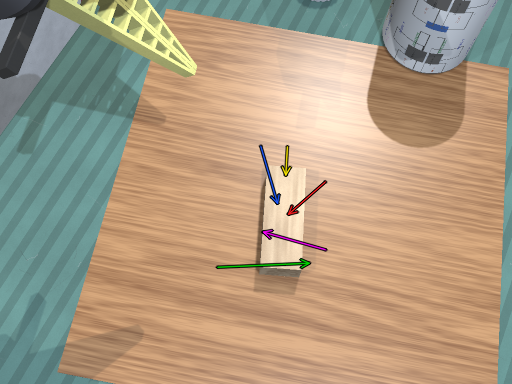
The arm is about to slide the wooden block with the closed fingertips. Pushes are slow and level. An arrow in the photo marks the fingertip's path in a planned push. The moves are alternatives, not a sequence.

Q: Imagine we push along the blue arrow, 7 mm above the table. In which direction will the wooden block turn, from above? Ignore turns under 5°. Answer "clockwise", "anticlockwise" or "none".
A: none

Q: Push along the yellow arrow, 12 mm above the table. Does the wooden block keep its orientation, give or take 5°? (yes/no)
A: yes
